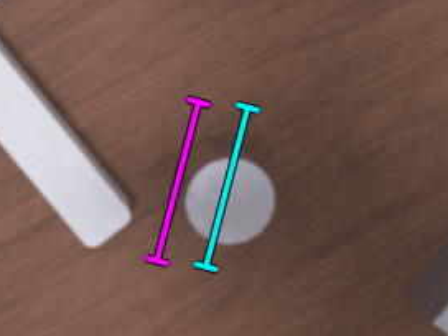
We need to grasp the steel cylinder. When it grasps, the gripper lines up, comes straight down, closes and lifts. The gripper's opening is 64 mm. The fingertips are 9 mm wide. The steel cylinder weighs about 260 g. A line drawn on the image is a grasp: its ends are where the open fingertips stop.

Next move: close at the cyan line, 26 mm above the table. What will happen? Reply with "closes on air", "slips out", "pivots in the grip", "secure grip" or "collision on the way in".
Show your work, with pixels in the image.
Open fingertips: (205, 266) and (247, 107)
Way in: clear.
The fingers overlap it by 16 mm from their tips.
Width at the pads: 30 mm
Once gripped, the pads press on it head-on.
Weight: about 260 g
Center of mass: (220, 186), 1 mm horizontally from the middle of where it's gripped
The pads can hold that.
Answer: secure grip
